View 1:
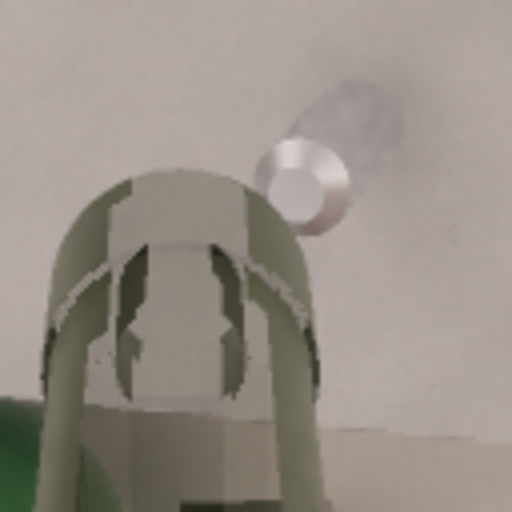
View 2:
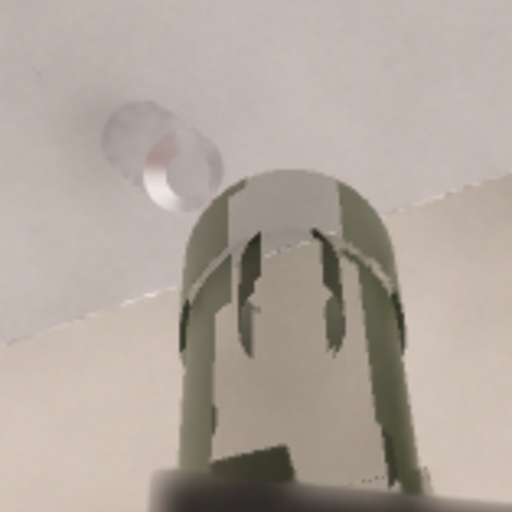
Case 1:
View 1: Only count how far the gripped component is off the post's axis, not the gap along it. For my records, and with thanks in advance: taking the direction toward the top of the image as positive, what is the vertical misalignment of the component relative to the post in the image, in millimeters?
+2 mm
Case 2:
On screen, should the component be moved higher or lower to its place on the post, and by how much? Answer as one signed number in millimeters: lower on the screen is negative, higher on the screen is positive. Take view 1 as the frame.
-2 mm
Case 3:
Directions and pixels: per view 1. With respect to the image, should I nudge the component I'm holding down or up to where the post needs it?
down
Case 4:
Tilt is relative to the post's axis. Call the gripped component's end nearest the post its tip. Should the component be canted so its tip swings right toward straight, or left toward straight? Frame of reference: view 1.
Right
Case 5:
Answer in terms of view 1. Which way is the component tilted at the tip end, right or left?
Left
